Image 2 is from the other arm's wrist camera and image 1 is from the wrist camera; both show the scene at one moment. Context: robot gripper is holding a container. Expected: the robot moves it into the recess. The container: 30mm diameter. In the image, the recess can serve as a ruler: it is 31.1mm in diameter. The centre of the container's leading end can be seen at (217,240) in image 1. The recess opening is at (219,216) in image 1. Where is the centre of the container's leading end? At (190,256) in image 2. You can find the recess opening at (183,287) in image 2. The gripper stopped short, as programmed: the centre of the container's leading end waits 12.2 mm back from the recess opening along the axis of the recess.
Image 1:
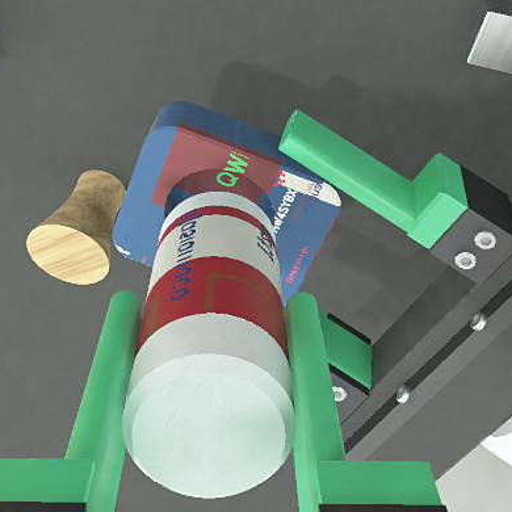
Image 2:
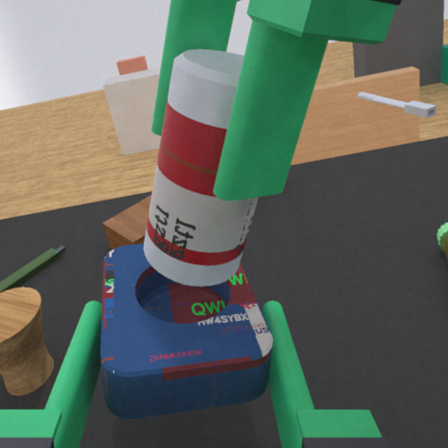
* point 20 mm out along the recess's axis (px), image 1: (208,265)
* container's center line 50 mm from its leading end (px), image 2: (224,105)
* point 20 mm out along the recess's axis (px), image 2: (184,234)
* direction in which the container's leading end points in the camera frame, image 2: [-0.18, 0.90, 0.40]
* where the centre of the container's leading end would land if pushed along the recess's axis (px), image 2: (190,288)
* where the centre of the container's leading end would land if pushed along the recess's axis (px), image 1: (223,212)

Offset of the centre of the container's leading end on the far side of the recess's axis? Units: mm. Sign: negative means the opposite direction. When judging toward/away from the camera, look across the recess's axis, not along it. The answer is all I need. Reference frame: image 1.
-1.9

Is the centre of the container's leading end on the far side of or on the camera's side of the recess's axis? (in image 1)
camera's side

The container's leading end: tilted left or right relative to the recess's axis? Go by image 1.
left

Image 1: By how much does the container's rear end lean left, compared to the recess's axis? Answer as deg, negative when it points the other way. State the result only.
-5

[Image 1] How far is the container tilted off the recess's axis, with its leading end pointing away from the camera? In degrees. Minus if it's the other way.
8

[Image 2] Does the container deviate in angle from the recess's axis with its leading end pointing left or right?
left

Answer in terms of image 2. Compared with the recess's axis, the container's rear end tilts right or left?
right
